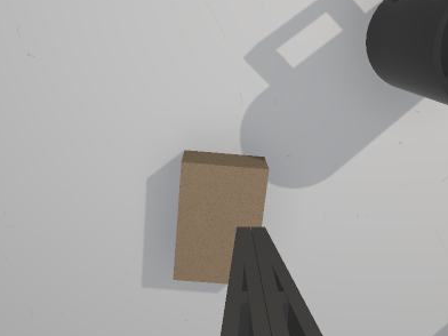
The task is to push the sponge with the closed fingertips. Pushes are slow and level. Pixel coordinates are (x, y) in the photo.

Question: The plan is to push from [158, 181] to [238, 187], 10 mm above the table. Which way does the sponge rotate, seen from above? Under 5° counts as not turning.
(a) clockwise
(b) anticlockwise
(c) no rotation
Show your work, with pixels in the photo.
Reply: In the photo, it goes mostly right.
The center of mass is at [219, 217].
The push's line passes above the center of mass.
Pushing right, above the center of mass, turns it clockwise.
Answer: a
